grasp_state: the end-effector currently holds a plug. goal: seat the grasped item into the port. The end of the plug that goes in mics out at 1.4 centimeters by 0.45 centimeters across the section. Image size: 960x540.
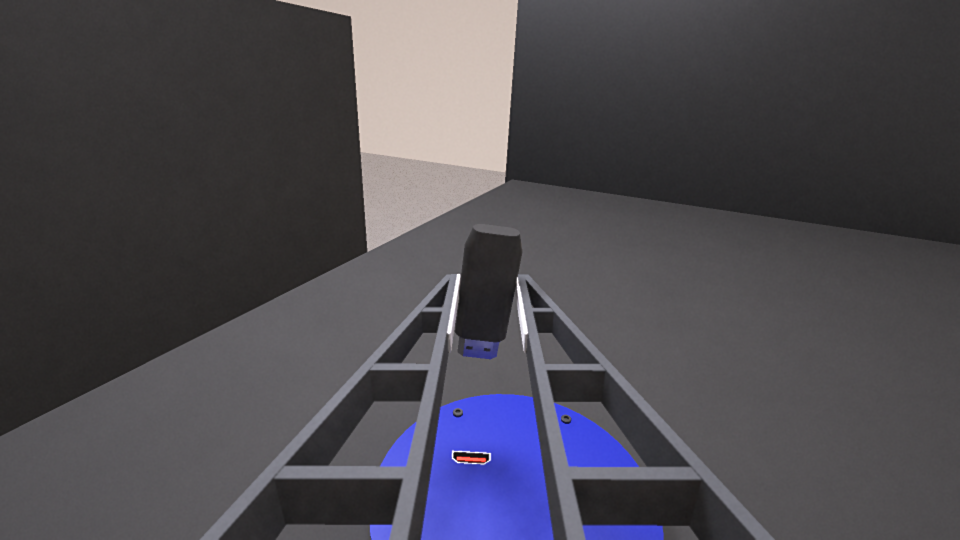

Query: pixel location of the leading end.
(476, 354)

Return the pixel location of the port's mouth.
(471, 457)

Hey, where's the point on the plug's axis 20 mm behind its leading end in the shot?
(484, 307)

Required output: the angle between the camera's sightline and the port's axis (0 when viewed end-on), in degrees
42

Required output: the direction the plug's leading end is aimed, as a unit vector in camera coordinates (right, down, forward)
[-0.13, 0.86, 0.49]

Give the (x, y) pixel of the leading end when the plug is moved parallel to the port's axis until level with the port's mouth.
(471, 451)

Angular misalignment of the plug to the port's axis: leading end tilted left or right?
Left

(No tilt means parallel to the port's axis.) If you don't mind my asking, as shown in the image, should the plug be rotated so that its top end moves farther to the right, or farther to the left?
Its top end should move 5° farther to the left.

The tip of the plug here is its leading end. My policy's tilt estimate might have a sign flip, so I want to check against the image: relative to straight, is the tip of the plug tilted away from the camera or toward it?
The tip is tilted away from the camera.

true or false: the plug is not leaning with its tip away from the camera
false

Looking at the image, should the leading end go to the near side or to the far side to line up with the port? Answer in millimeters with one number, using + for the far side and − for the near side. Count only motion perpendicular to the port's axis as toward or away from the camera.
-3

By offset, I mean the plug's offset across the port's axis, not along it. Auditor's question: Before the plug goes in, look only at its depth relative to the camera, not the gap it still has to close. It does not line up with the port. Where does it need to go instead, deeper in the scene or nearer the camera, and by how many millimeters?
Nearer the camera, 3 mm

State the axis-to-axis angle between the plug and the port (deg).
6
